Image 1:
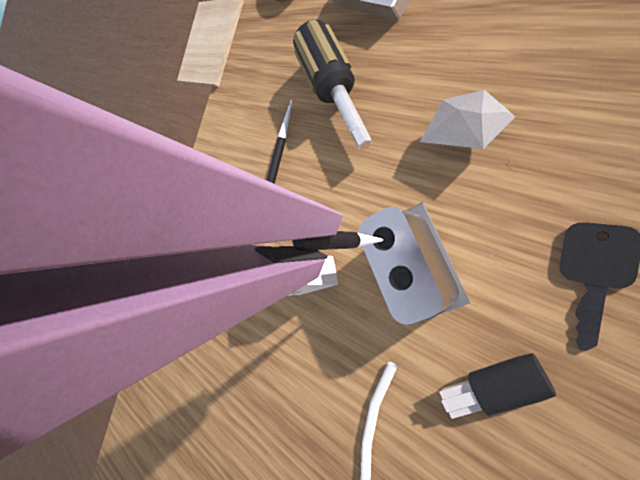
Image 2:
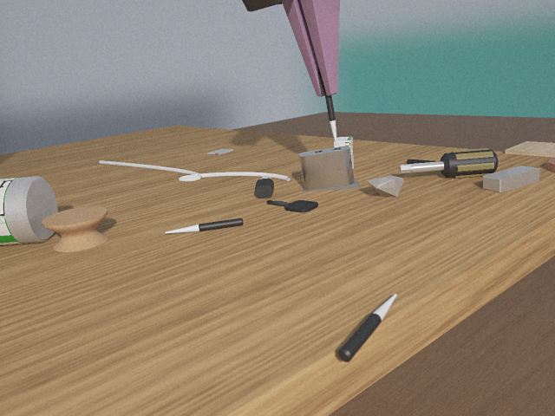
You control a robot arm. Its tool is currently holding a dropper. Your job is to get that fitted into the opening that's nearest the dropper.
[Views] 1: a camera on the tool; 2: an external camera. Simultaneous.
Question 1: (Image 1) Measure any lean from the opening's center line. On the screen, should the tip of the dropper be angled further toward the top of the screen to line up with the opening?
No
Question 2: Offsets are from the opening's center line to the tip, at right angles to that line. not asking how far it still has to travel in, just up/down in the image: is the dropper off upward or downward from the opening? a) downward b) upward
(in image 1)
a
